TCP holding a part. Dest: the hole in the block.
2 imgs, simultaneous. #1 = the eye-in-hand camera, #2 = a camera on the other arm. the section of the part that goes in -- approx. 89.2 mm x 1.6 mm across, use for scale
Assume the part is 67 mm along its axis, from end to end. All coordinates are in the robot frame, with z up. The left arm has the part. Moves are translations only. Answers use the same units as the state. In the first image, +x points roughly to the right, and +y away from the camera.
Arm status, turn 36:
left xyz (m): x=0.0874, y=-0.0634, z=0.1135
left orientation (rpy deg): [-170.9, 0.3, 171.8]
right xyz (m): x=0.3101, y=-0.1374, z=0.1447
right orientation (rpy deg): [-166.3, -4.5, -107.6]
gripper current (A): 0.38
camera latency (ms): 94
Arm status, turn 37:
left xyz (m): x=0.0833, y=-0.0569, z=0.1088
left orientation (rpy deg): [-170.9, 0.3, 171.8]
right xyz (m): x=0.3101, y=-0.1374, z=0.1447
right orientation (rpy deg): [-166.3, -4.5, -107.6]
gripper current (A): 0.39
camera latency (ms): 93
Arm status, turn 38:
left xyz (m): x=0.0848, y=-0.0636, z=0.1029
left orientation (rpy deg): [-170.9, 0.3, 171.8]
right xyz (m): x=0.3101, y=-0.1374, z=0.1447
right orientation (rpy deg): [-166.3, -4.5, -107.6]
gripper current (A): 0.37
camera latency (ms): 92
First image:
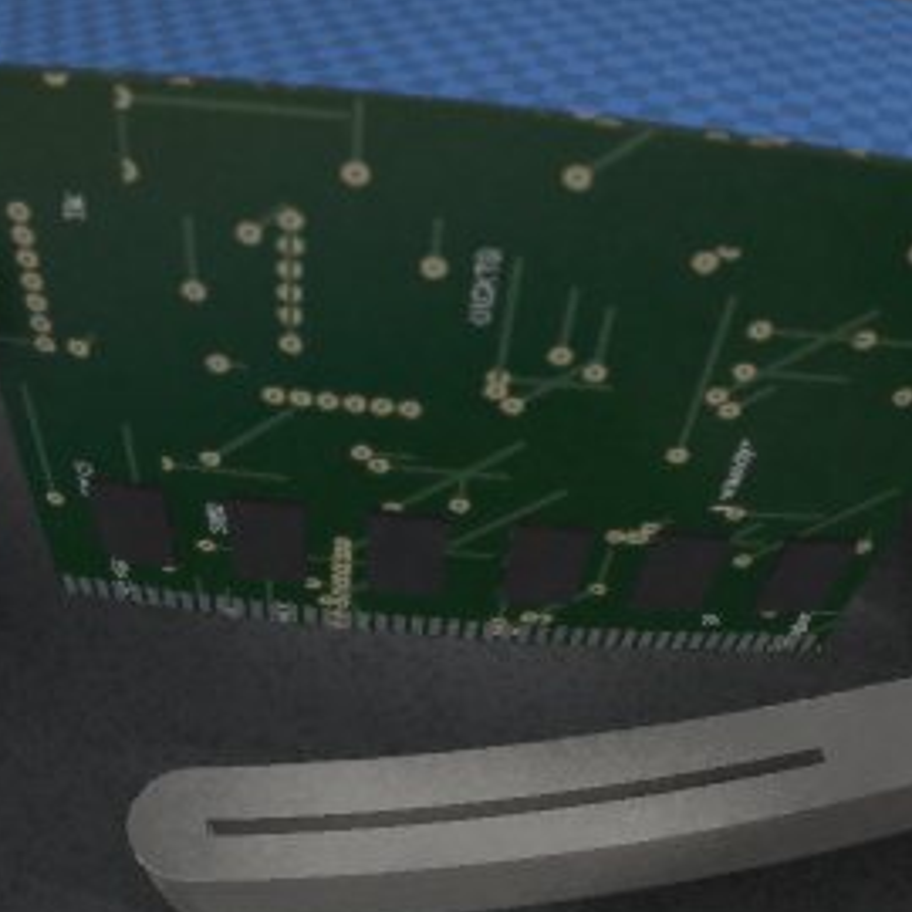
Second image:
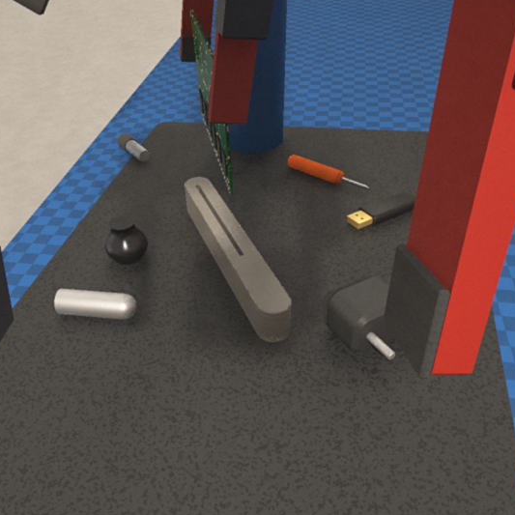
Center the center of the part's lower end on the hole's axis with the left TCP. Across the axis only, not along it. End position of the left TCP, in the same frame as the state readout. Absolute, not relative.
x=0.0939, y=-0.0683, z=0.1029
